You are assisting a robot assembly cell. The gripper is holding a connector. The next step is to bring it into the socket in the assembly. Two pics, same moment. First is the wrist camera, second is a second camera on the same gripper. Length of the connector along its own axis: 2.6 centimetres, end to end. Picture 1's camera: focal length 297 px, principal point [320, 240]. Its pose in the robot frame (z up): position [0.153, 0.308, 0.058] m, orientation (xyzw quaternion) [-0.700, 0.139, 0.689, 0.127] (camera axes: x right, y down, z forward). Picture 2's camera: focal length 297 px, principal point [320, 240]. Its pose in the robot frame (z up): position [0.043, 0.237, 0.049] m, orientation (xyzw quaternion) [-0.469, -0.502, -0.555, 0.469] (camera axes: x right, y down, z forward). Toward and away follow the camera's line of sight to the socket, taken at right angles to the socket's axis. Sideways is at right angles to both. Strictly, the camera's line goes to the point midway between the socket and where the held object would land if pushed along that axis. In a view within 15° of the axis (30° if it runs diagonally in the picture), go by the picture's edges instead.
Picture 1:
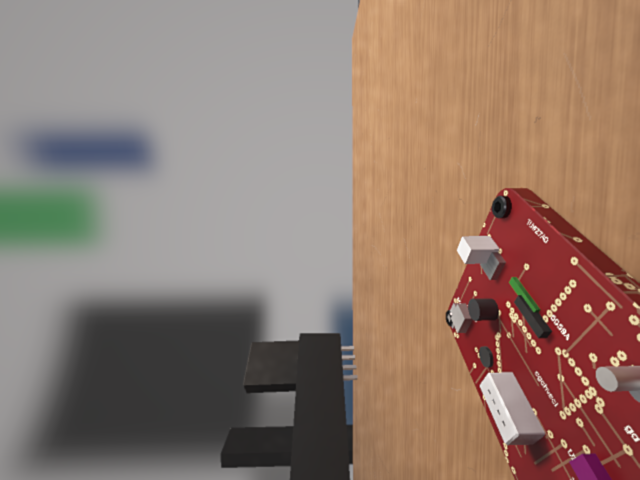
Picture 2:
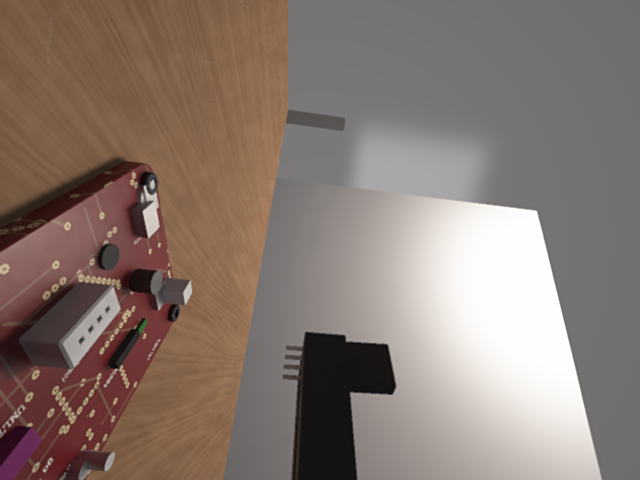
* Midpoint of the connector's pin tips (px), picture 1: [355, 362]
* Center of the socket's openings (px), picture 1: [496, 407]
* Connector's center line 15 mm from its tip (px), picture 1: [293, 364]
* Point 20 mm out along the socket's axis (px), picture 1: [418, 409]
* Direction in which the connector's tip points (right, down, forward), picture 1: [1.00, -0.05, -0.01]
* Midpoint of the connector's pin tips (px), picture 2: [284, 361]
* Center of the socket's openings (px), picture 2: [95, 324]
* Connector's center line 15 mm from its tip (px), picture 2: [346, 365]
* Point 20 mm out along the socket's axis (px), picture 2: [200, 334]
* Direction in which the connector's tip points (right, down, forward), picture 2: [-1.00, -0.08, -0.04]
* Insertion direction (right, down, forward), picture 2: [-0.99, -0.12, -0.06]
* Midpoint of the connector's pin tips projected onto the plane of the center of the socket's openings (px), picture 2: [127, 346]
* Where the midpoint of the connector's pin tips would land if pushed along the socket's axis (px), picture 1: [506, 359]
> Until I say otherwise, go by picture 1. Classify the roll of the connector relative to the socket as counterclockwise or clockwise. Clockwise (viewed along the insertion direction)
Counterclockwise
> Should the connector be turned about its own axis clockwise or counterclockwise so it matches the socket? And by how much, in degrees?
3.1 degrees clockwise
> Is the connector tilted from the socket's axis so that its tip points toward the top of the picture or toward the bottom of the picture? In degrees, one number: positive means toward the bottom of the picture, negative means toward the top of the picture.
-0.8
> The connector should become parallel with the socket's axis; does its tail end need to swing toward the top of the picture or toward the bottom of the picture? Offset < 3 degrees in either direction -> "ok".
ok
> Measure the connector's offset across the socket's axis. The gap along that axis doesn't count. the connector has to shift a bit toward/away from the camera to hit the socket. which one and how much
away, 10.4 mm
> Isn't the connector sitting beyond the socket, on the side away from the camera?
No
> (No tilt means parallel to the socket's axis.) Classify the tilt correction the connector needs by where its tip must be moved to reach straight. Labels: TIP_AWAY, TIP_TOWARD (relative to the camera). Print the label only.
TIP_AWAY
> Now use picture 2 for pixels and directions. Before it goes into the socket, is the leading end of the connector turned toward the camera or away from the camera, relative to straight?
away
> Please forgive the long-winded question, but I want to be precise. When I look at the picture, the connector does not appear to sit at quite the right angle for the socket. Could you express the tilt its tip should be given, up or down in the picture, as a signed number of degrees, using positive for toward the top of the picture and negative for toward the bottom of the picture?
+1.8°
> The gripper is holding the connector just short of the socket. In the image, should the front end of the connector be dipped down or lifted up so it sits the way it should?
up
